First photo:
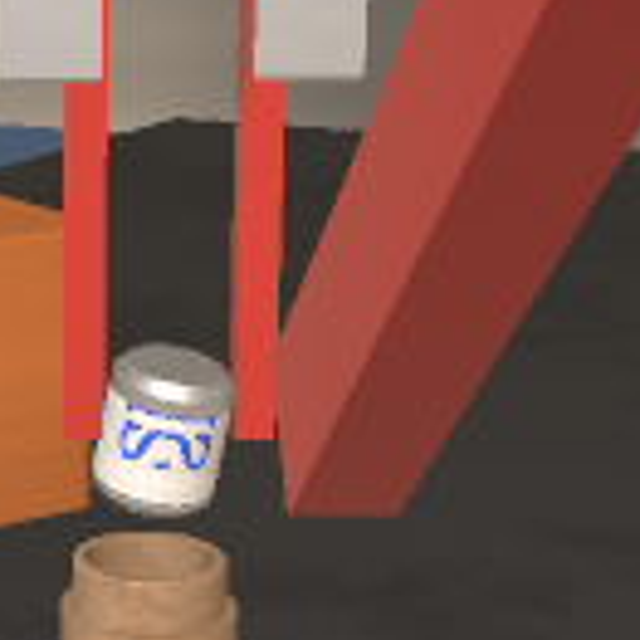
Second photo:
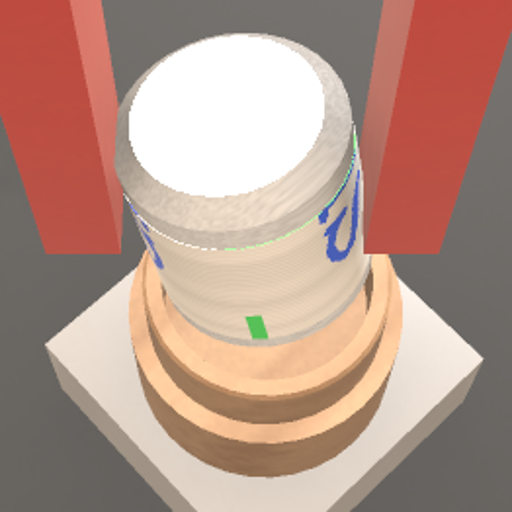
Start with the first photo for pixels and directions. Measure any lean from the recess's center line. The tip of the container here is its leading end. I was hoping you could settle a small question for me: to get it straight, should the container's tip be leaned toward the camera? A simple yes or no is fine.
Yes

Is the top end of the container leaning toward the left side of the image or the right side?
Right side

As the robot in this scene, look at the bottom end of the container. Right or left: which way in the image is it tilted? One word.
left

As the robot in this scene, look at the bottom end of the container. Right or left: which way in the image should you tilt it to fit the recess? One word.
right

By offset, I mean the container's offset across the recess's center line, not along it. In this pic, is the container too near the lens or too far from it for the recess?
Too far

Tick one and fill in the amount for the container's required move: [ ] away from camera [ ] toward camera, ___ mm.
Toward camera, 2 mm
